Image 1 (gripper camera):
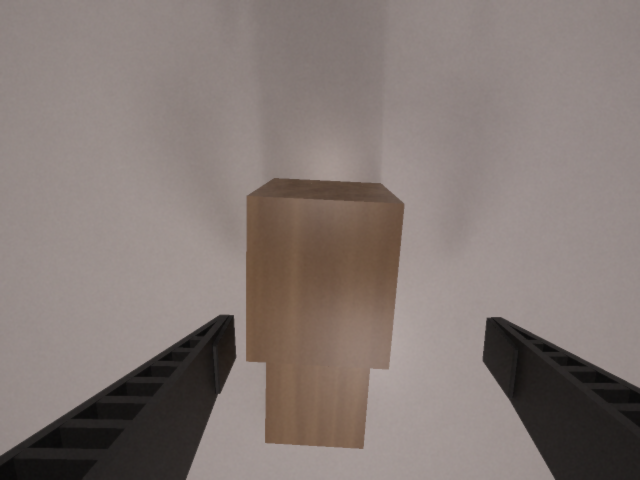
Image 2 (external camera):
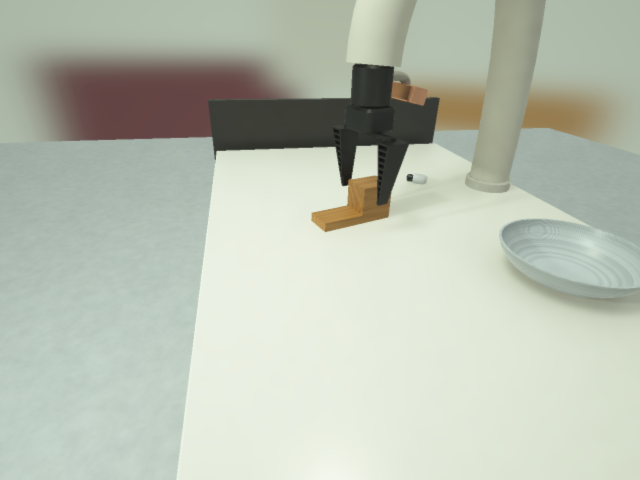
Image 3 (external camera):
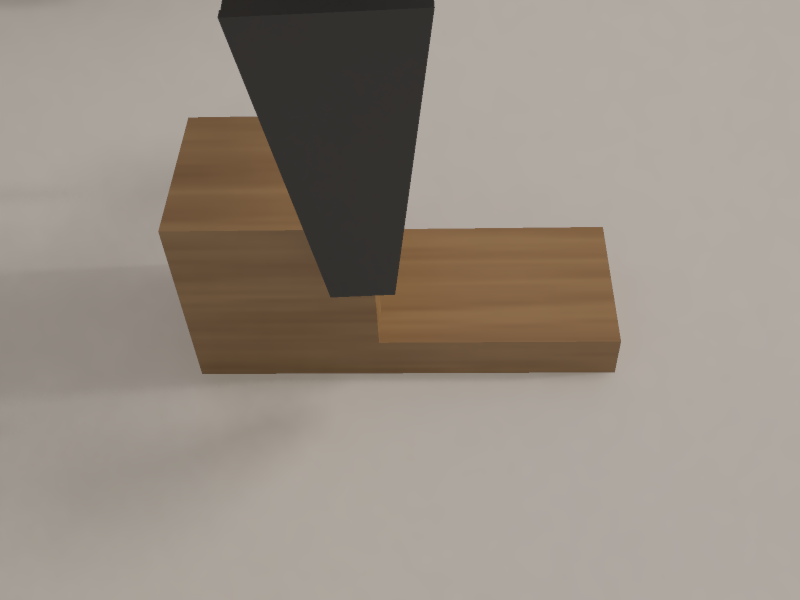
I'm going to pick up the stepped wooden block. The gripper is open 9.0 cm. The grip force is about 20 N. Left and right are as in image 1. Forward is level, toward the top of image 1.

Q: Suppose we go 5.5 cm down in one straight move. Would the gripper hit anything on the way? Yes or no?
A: Yes
